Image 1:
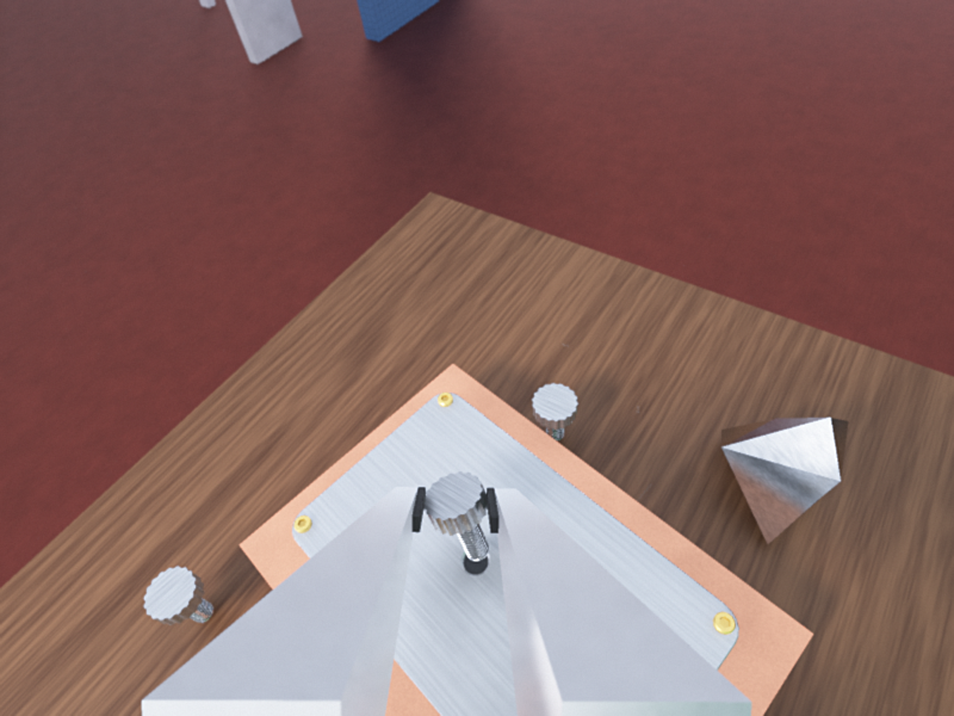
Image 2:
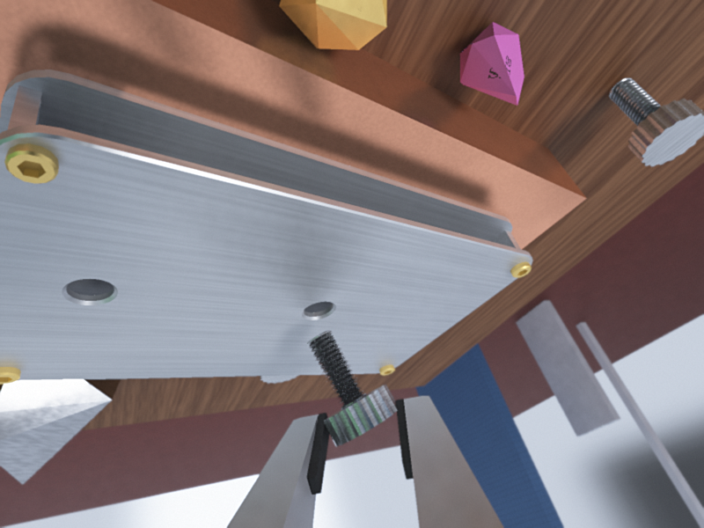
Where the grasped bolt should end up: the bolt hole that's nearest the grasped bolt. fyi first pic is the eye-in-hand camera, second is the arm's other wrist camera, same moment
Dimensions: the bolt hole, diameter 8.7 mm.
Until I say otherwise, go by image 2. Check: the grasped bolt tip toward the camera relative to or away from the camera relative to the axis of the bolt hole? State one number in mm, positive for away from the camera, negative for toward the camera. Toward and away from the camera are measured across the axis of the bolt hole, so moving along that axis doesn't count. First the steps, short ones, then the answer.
Image 2: tip at (319, 336), bolt hole at (319, 311)
Image 1: tip at (478, 551), bolt hole at (475, 560)
Let g be the gap along the axis, d the offset away from image 2's camera, and s the offset to the right in image 2
s ≈ -1.7 mm
In image 2 it looks 6.8 mm out along the axis: 0.88 g + 0.47 d = 6.8
In image 1 it looks 2.5 mm out along the axis: 0.34 g + 0.85 d + 0.4 s = 2.5
Solving: g = 7.3 mm, d = 0.8 mm
Answer: 0.8

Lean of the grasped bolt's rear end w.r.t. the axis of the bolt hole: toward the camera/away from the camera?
Away

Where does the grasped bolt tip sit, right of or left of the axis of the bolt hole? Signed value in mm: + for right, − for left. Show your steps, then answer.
Tip at (319, 336), bolt hole at (319, 311)
Gap along the axis ≈ 7.2 mm
Pushed straight in, it lands at (313, 313)
Its miss has a component of 6.1 px left
Scale that way ≈ 3.52 px/mm
Offset = 6.1 / 3.52 = 1.7 mm
Answer: -1.7

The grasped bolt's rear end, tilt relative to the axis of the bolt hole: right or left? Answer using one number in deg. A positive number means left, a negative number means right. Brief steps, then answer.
Tip at (319, 336)
20 mm back along its center line: (354, 402)
If it were straight, that would be at (336, 406)
The difference has a component of 18.6 px right
At about 3.87 px/mm, that's 18.6 / 3.87 = 4.8 mm
Its rear end leans asin(4.8 / 20) = 14° that way, so its tip points left
Answer: -14
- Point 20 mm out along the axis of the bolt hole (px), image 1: (468, 538)
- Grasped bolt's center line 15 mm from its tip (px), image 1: (464, 521)
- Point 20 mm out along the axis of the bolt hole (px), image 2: (336, 376)
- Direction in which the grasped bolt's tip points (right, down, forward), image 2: [-0.49, -0.84, 0.24]
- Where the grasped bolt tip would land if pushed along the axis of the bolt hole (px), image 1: (480, 558)
